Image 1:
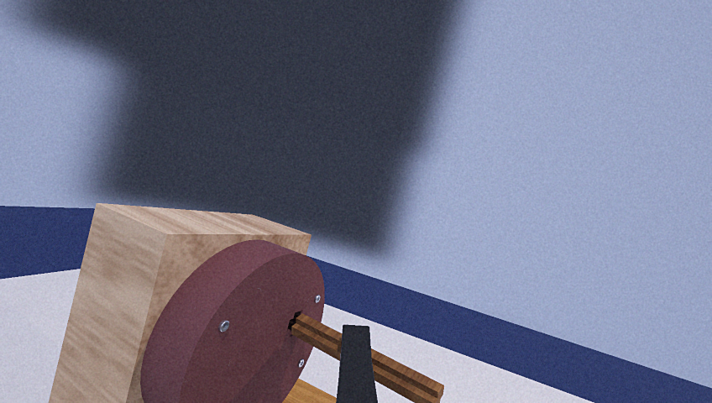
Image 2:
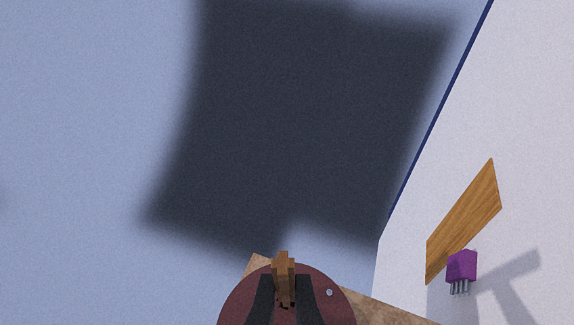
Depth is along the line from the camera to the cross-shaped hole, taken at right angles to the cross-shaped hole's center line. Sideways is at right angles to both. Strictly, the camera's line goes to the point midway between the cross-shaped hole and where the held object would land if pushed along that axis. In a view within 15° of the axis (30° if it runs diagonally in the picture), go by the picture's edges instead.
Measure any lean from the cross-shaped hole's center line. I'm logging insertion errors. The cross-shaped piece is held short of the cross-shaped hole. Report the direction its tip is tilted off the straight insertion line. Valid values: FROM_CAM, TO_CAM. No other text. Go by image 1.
FROM_CAM

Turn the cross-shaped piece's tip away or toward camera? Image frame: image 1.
toward

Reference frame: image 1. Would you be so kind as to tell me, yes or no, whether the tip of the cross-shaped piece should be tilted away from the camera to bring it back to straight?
No

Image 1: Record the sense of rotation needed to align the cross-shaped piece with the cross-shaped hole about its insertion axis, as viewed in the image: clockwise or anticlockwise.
clockwise

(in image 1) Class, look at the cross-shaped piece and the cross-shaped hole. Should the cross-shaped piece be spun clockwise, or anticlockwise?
clockwise

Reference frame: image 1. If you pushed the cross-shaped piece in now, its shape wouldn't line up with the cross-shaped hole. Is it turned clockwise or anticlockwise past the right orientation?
It's turned anticlockwise past it.
